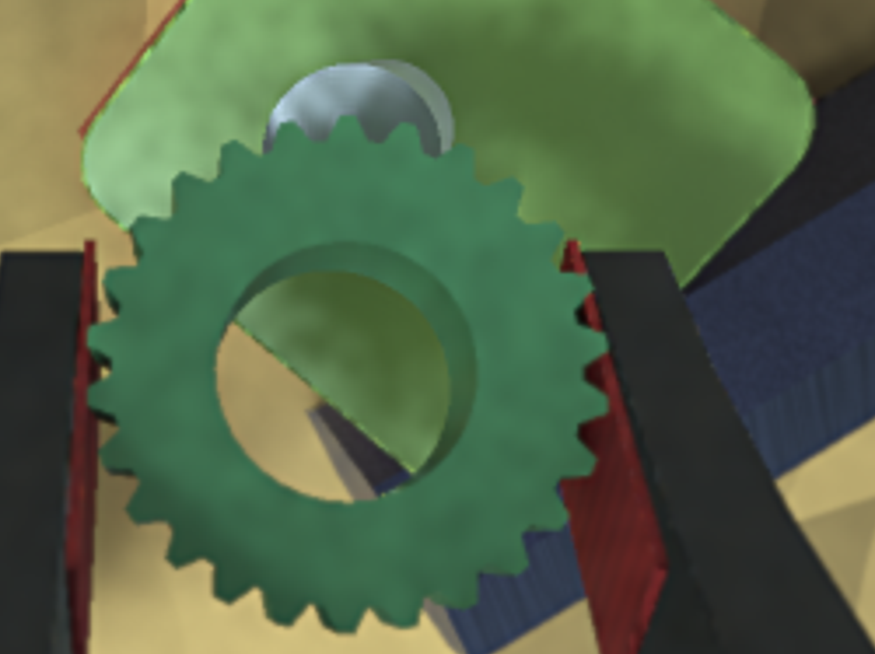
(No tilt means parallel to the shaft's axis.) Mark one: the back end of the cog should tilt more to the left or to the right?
left

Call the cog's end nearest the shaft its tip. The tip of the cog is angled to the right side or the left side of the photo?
It is angled to the left side.

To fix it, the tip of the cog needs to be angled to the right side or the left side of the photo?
It needs to be angled to the right side.

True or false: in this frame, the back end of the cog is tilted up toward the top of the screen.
True

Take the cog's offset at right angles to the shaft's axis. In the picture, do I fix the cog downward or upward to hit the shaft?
Fix it upward in the picture.

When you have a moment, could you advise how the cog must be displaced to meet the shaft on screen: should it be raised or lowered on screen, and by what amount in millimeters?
Raised, 12.5 mm

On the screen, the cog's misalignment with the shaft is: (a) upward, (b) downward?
(b) downward
